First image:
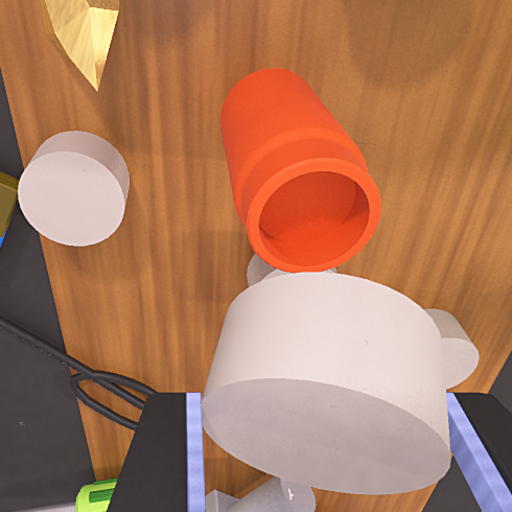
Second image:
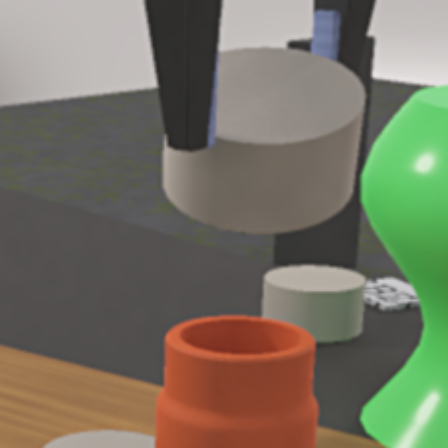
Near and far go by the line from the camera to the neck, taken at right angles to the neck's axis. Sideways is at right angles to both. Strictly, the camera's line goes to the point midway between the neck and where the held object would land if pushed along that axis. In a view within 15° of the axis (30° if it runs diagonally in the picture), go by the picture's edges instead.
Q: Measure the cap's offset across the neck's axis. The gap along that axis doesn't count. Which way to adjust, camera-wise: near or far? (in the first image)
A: Near.

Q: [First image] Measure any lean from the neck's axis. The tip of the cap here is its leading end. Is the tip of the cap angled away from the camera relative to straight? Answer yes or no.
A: no

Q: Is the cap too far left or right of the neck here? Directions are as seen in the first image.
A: left

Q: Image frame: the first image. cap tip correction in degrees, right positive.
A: -20

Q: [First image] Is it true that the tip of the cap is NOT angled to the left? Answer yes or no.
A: yes
